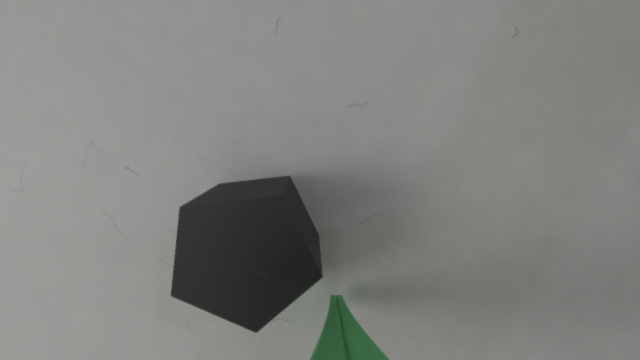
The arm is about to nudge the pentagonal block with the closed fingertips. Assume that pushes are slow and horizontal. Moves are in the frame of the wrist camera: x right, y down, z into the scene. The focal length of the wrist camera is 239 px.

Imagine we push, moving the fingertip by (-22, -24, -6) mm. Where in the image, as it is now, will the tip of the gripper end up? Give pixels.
(282, 251)

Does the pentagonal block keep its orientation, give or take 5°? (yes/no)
yes
